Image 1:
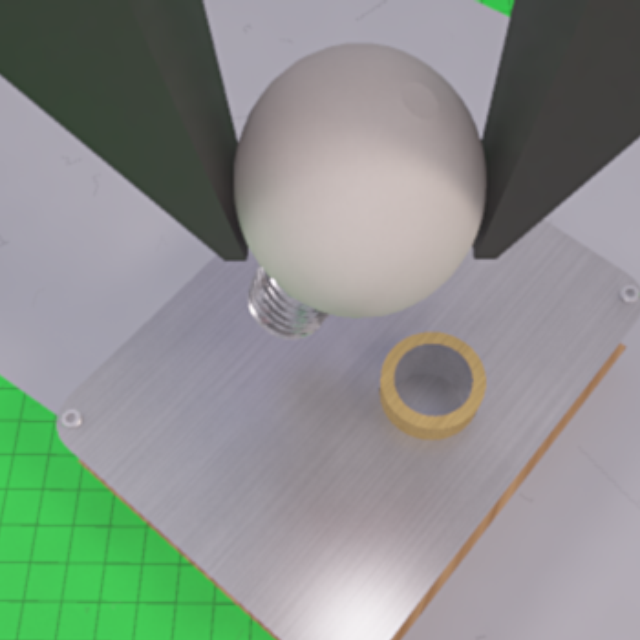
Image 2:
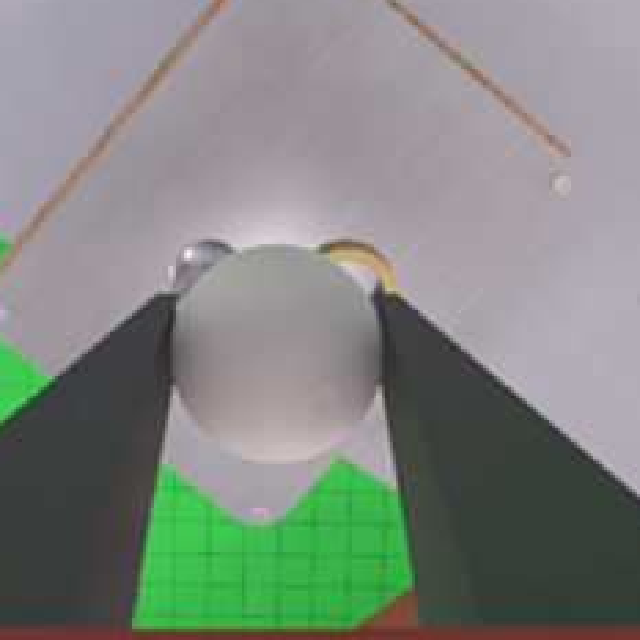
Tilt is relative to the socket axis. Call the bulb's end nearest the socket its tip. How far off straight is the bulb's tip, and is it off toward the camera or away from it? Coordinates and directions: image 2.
3°, toward the camera
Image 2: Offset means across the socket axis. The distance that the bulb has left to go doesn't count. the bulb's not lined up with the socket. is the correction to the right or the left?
to the right
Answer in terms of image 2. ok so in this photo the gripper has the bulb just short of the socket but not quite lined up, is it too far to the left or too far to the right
too far to the left
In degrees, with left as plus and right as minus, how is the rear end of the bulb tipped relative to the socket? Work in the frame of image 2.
-24°
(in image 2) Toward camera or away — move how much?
11 mm away from the camera.
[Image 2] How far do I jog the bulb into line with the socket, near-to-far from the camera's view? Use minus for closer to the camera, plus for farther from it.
+11 mm
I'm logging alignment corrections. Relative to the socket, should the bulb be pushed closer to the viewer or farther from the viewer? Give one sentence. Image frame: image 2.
It should be pushed farther from the viewer.
